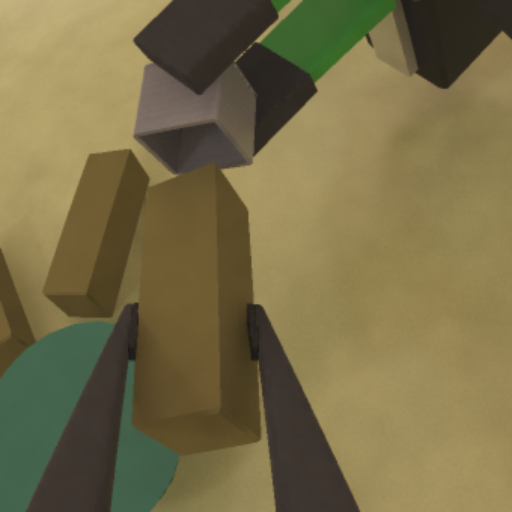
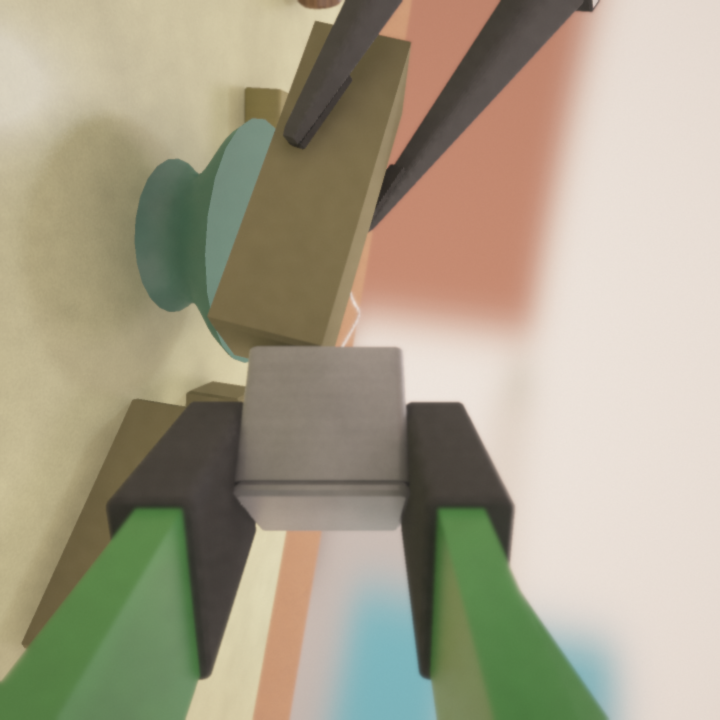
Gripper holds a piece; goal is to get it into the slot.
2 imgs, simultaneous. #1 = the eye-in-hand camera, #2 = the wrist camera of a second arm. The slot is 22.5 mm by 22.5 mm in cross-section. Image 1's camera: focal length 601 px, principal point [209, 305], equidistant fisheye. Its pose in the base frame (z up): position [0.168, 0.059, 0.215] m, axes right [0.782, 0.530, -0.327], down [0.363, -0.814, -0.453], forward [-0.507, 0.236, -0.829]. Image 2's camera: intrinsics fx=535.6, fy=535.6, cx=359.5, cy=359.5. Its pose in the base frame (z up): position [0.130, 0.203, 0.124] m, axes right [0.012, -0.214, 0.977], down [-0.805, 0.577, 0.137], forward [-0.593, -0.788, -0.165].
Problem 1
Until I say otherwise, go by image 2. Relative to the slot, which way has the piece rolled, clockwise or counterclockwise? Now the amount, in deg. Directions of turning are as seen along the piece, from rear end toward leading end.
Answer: 3° counterclockwise
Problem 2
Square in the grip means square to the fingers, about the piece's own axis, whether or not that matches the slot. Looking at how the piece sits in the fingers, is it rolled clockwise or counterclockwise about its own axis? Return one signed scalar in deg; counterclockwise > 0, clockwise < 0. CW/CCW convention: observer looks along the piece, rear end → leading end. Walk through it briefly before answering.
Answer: Across its leading end, its midline runs from [224, 340] to [318, 365]
Square in the fingers, that would run from [234, 349] to [311, 357]
So it's rolled about 28° counterclockwise
So: +28
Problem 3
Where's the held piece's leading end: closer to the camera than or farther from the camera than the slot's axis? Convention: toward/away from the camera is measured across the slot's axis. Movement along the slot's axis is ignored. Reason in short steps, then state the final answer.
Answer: Image 2: leading end at [271, 353], slot at [329, 381]
Image 1: leading end at [198, 196], slot at [194, 149]
Let g be the gap along the axis, d the offset away from image 2's camera, and s the offset to the right in image 2
s ≈ -11.4 mm
In image 2 it looks 5.3 mm out along the axis: 0.89 g - 0.45 d - 0.03 s = 5.3
In image 1 it looks 2.6 mm across the axis (right is positive): -0.8 d - 0.6 s = 2.6
Solving: g = 8.3 mm, d = 5.3 mm
So: farther
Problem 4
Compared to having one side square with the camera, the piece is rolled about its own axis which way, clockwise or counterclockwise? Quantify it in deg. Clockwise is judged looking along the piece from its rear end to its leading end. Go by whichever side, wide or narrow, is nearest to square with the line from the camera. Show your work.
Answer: Across its leading end, its midline runs from [224, 340] to [318, 365]
Square to the camera, that would run from [222, 337] to [318, 367]
So it's rolled about 13° clockwise
So: 13° clockwise
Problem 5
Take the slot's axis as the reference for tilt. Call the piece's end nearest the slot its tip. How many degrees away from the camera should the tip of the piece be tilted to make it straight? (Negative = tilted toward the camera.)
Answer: -14°
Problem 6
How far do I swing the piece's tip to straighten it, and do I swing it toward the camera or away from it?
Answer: 14°, toward the camera
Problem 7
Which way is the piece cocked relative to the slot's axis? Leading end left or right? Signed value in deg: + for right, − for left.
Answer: -13
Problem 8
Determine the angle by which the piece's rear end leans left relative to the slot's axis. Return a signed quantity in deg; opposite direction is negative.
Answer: -13
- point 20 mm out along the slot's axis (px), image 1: [187, 216]
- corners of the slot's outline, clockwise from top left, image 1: [137, 136], [214, 121], [248, 163], [177, 173]
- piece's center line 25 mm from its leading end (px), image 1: [198, 265]
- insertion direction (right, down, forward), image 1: [0.08, -0.96, 0.25]
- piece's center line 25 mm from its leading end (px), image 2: [306, 242]
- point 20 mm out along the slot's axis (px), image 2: [332, 292]
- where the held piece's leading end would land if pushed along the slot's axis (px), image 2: [267, 390]
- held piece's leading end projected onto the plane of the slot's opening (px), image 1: [200, 171]
